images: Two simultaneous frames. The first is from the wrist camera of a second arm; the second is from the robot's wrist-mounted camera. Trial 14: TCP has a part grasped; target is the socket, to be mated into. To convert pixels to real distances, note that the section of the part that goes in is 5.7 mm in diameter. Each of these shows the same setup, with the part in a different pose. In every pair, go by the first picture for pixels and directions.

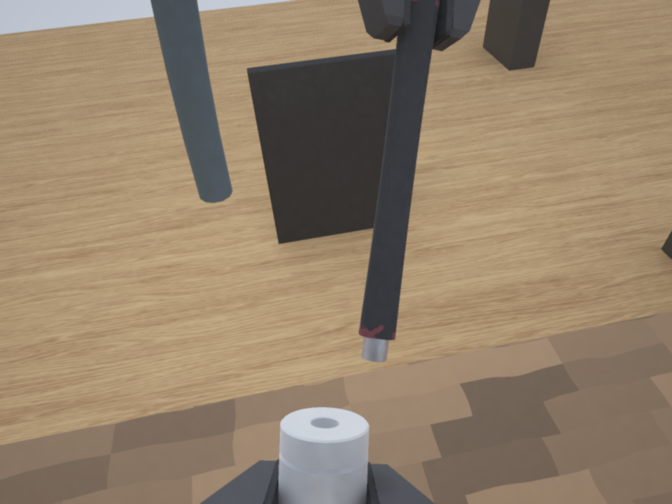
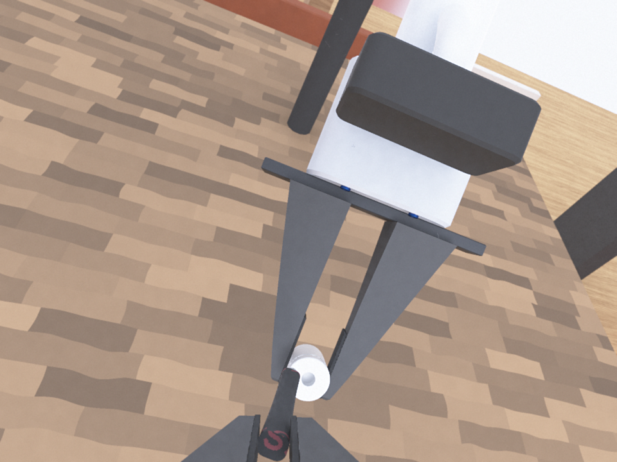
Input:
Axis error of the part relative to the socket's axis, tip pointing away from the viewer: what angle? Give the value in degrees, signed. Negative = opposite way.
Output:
1

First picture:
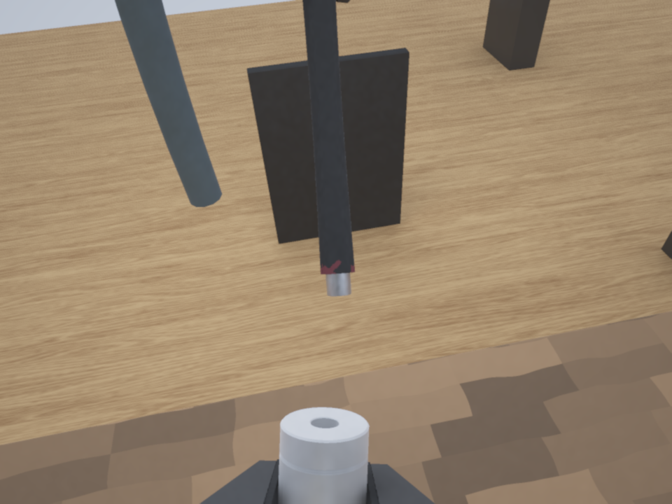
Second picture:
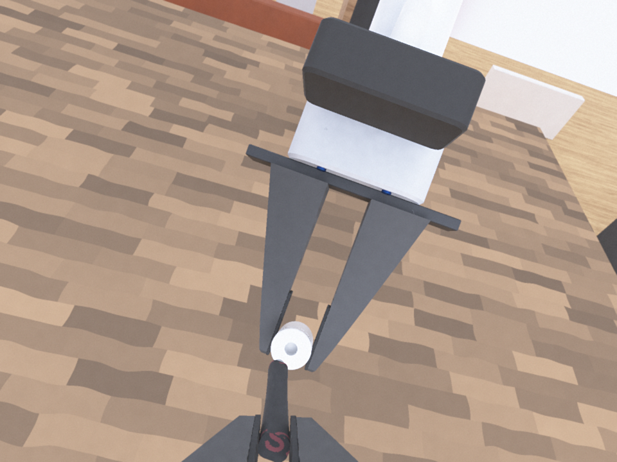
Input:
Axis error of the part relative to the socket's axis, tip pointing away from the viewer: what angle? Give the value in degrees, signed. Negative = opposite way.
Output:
0

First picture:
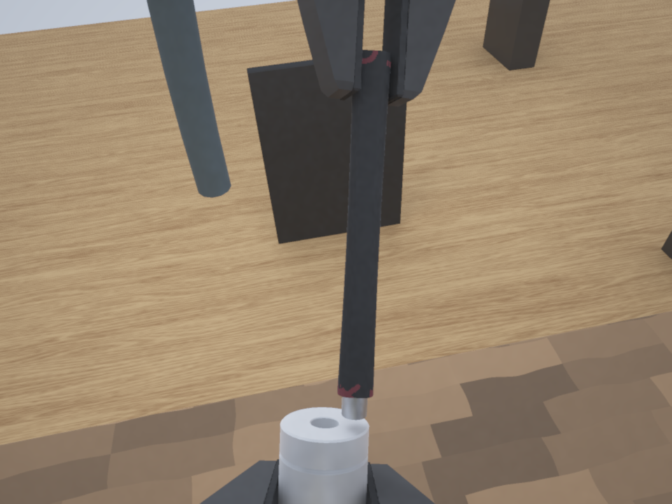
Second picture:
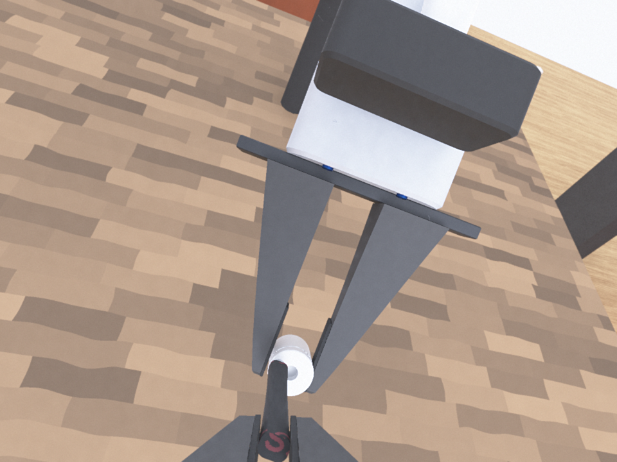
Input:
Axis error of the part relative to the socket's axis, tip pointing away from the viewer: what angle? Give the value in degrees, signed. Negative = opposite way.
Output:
2
